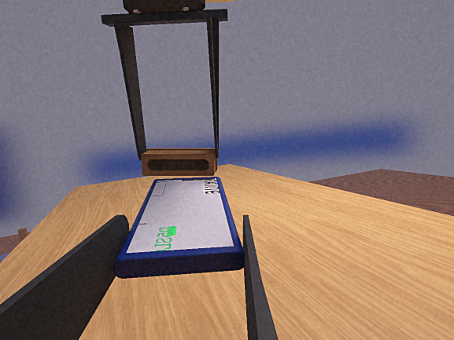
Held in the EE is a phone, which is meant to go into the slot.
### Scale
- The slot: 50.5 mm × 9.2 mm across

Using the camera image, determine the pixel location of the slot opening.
(177, 165)

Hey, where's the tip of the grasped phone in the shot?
(187, 183)

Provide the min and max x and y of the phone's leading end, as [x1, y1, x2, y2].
[152, 176, 221, 189]

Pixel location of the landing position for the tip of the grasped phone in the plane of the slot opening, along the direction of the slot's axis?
(192, 173)

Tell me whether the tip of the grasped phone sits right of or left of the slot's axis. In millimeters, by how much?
right, 12.0 mm

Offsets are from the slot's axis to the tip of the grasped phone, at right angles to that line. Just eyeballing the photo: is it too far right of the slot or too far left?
It's too far right.

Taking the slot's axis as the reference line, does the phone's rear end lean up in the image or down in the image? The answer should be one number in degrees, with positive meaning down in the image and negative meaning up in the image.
+1

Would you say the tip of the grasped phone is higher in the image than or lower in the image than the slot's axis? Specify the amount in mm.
lower, 7.0 mm

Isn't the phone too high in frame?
No

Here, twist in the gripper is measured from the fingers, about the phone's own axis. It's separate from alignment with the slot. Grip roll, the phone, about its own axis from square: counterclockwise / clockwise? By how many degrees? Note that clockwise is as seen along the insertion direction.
counterclockwise, 1°
